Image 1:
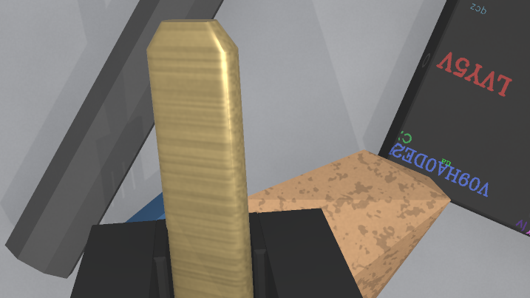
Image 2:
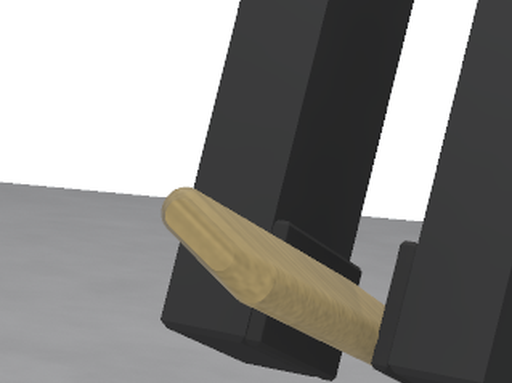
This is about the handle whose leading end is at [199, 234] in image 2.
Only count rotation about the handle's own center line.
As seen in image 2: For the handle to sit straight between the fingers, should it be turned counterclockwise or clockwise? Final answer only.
counterclockwise
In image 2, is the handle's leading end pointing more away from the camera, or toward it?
toward
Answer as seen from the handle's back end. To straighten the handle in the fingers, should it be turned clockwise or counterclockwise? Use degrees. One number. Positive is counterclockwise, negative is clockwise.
-31.3
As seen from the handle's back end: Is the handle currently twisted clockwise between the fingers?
no
